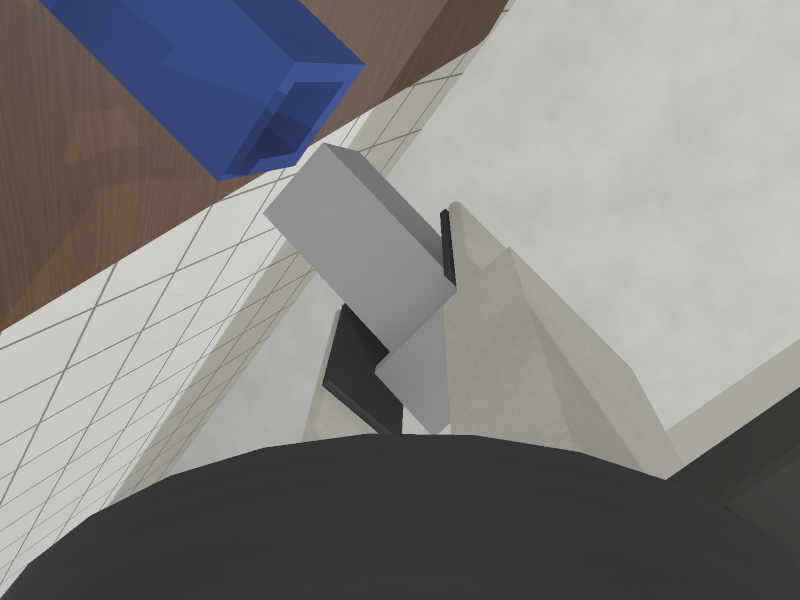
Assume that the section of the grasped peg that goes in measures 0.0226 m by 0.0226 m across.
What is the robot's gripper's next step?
Tilt the grasped peg's tail end 3° away from the viewer, pivoting on its tip. Turn it 11° anticlockwise, as seen from its tail end. Move the grasped peg 7.5 mm toward the top of the picture and 3.0 mm toward the viewer. Then guide it straight in.

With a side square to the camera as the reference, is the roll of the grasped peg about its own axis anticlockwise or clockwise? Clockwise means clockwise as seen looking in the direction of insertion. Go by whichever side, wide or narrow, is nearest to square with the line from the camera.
Anticlockwise

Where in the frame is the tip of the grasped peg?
[312, 181]

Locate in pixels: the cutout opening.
[294, 120]

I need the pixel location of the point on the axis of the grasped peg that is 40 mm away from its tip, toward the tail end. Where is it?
[422, 297]

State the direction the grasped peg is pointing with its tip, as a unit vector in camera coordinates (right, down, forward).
[-0.68, -0.72, 0.14]

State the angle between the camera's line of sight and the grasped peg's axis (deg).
70°

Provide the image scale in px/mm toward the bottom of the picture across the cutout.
4.1
